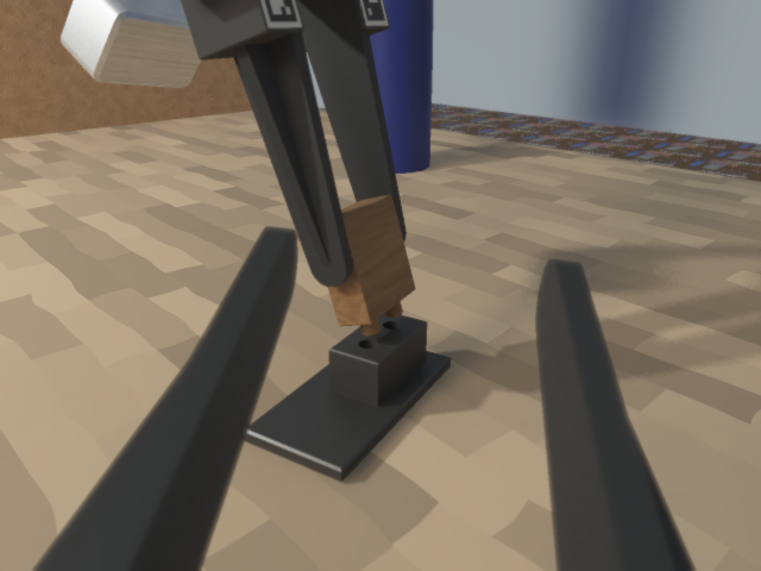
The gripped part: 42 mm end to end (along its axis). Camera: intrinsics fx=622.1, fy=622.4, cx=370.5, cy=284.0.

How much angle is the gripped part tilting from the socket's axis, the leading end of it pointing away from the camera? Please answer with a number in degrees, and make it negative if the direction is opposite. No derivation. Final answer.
-9
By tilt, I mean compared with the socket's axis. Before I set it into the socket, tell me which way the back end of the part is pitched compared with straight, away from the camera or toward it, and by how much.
Away from the camera by 9°
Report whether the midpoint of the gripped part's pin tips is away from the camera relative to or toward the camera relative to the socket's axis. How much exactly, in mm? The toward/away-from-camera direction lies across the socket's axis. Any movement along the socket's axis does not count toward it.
away, 2 mm
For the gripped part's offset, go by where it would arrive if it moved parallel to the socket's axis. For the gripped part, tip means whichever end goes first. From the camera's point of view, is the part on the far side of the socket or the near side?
The far side
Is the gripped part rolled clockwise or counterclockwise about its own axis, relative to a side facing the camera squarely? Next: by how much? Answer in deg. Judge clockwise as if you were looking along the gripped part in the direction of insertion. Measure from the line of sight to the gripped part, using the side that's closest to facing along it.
clockwise, 35°
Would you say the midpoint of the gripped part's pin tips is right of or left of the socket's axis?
right
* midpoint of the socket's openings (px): (380, 334)
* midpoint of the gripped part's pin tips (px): (383, 324)
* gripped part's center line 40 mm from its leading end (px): (354, 215)
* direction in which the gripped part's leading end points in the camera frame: [0.26, 0.94, 0.24]
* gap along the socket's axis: 3 mm
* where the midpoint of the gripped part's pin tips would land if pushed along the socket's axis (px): (383, 332)
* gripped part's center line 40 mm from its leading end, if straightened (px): (384, 215)
